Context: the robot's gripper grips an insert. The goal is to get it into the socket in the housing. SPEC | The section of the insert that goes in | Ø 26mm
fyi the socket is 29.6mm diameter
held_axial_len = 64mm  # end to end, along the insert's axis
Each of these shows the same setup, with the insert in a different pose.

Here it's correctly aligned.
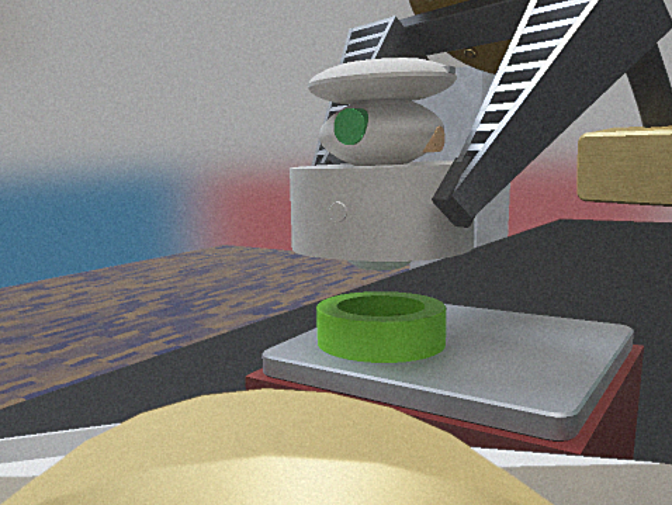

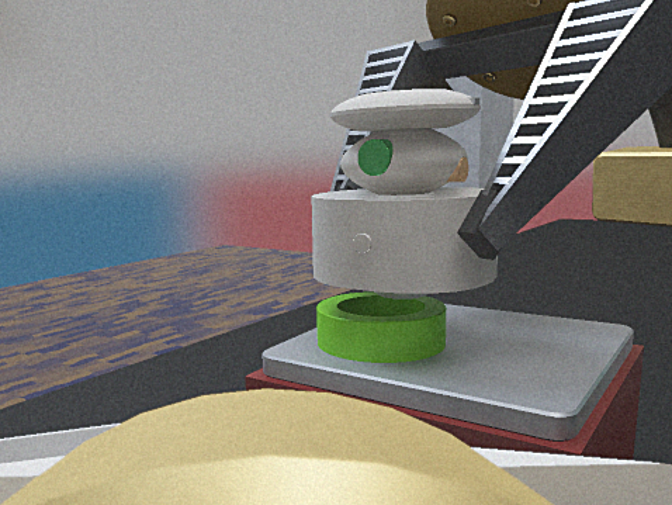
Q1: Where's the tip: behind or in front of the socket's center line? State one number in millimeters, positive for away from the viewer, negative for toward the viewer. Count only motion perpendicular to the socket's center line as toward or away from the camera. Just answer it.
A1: -1.1
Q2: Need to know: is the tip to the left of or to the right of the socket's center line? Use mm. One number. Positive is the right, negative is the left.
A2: +7.1
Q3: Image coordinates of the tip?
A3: (402, 293)
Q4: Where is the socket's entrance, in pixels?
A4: (380, 305)
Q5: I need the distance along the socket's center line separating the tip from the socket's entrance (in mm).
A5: 4.3 mm
